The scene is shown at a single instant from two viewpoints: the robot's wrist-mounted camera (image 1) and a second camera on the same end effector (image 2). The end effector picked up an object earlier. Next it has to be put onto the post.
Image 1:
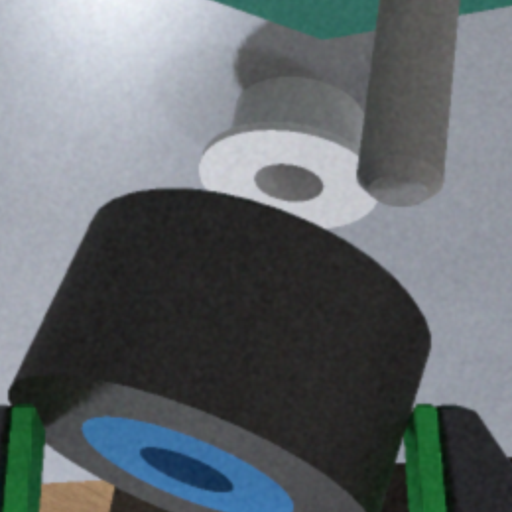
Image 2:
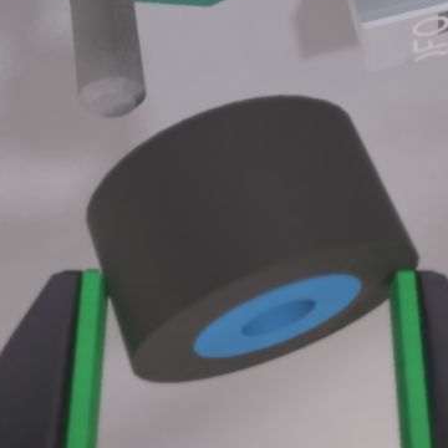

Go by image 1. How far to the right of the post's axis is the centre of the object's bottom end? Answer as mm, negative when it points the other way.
-12.1
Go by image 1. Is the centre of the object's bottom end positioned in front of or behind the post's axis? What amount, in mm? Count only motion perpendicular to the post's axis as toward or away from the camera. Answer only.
behind, 0.5 mm
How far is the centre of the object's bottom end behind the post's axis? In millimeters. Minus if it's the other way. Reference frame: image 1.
+0.5
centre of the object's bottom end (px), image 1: (258, 289)
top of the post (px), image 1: (398, 191)
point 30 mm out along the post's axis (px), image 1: (365, 482)
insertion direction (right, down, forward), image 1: [0.17, -0.87, 0.46]
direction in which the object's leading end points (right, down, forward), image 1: [0.35, -0.83, 0.44]
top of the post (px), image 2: (113, 105)
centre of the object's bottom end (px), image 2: (222, 176)
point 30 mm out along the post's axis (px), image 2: (138, 331)
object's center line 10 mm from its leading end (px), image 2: (250, 248)
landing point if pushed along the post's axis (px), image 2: (207, 89)
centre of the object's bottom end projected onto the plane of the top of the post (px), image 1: (277, 178)
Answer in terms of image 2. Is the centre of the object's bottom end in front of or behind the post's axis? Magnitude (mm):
in front, 0.8 mm
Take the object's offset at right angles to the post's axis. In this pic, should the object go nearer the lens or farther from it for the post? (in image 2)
Farther
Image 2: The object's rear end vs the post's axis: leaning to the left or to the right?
right
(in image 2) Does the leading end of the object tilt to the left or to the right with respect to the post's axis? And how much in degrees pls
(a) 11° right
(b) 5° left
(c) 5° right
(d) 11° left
d
